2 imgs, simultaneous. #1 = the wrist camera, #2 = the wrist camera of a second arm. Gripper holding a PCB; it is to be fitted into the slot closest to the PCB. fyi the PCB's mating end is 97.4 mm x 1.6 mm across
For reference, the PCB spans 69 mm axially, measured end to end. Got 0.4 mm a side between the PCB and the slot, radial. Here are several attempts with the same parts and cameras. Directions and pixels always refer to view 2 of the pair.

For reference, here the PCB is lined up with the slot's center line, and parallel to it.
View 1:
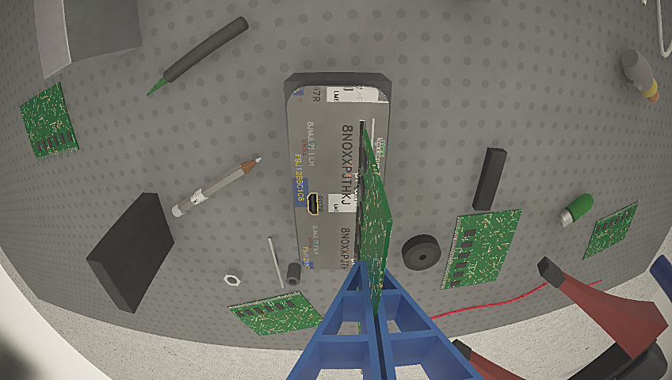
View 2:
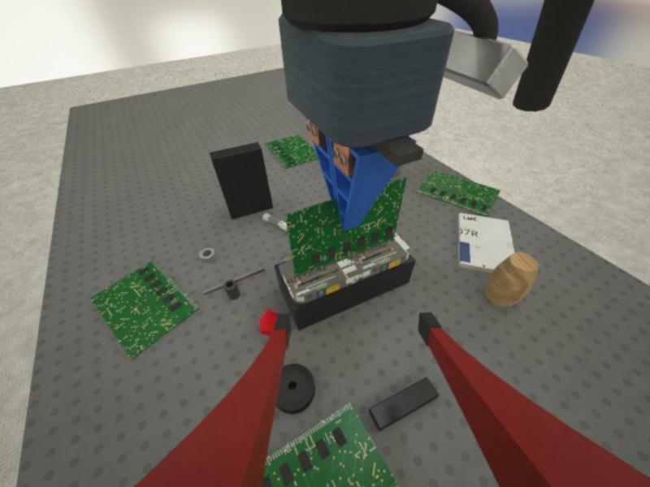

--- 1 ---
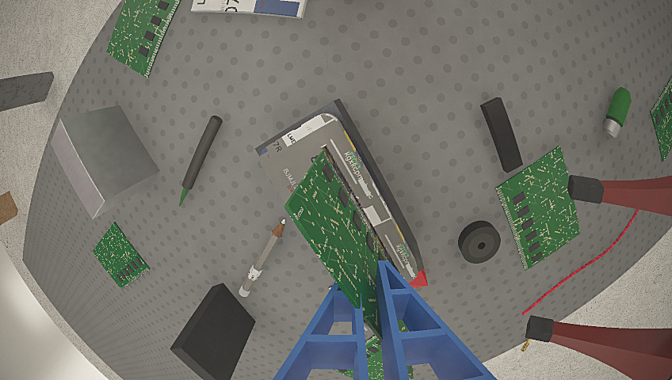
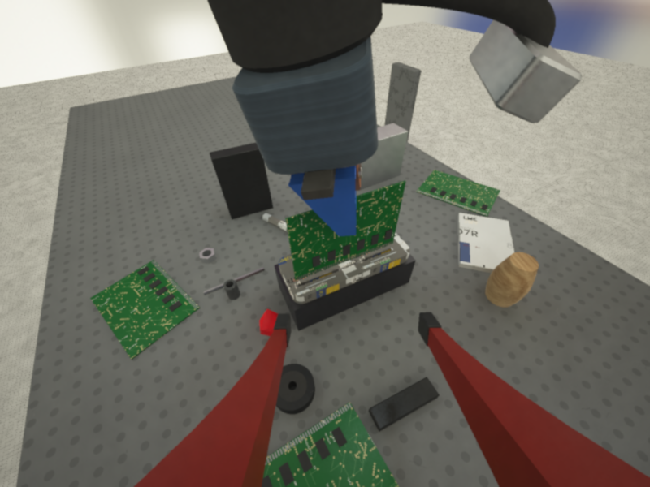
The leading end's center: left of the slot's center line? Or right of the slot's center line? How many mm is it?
0 mm
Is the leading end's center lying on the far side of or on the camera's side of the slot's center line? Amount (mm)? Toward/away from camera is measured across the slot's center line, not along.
0 mm
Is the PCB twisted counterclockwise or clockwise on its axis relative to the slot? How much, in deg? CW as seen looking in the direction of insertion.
0 degrees
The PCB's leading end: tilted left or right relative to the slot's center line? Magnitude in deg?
0 degrees
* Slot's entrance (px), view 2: (346, 266)
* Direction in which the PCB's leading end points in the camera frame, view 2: [0.02, 0.69, 0.72]
